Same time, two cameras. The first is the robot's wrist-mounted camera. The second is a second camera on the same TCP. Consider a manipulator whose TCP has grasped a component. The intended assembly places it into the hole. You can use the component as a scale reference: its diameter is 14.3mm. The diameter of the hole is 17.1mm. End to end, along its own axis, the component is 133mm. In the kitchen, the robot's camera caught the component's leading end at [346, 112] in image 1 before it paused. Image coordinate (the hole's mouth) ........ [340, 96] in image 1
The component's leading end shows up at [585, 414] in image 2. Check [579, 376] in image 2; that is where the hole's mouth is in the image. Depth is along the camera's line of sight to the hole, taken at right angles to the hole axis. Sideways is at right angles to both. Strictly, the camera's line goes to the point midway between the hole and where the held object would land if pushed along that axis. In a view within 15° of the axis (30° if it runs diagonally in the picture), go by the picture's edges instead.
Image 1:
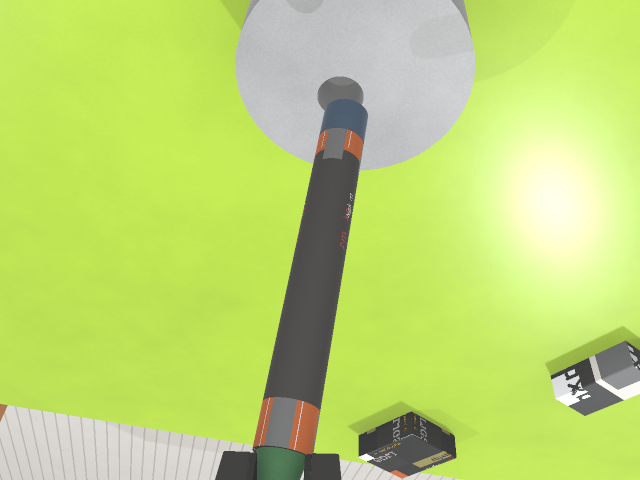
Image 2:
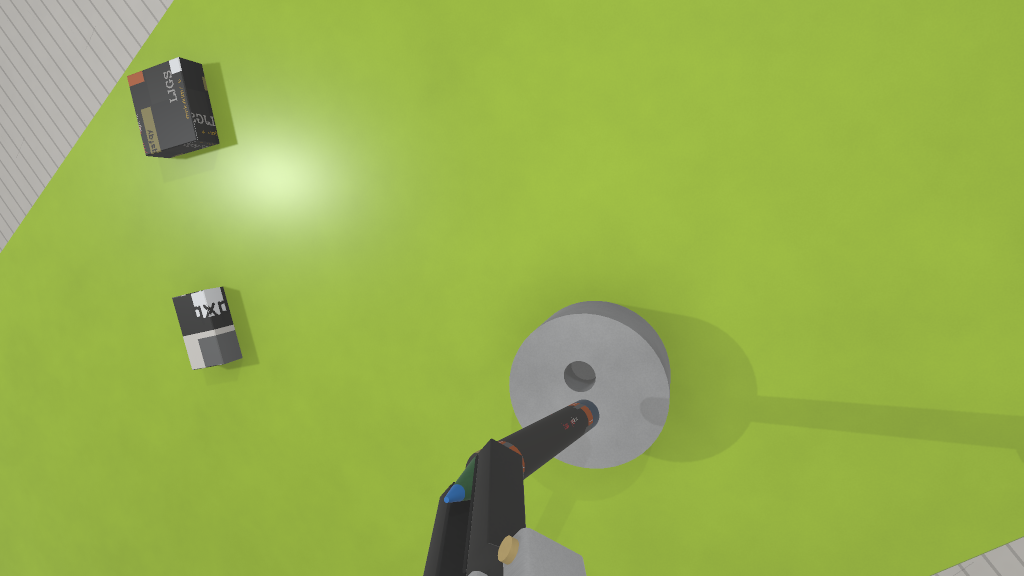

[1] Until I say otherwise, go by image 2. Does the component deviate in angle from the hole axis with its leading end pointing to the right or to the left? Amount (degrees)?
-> Right, 10.0°

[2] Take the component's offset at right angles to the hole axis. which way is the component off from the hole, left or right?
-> right

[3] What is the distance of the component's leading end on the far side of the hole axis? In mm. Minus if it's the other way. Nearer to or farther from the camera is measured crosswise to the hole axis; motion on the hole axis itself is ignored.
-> 6

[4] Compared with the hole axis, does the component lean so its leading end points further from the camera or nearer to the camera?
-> Further

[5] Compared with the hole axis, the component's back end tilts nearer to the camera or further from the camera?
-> Nearer
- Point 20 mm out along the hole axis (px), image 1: [338, 129]
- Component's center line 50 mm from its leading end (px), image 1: [322, 241]
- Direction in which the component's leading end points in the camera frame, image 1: [0.16, -0.83, 0.53]
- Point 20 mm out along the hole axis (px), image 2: [572, 388]
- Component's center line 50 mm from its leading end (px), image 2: [552, 434]
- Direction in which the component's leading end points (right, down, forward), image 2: [0.39, 0.06, 0.92]
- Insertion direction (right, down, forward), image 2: [0.30, -0.14, 0.94]
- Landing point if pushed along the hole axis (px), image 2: [593, 395]
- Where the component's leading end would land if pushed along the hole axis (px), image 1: [349, 68]
